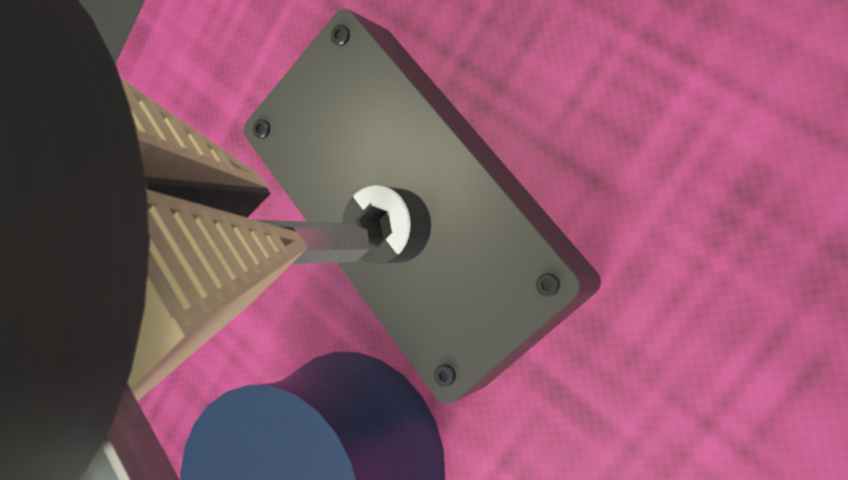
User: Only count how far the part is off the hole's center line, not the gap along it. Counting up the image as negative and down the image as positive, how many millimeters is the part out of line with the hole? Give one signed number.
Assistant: +3.7 mm

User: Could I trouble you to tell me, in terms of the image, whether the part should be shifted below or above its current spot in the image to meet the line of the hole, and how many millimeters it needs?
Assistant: Above, 3.7 mm

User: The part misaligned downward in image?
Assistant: Yes
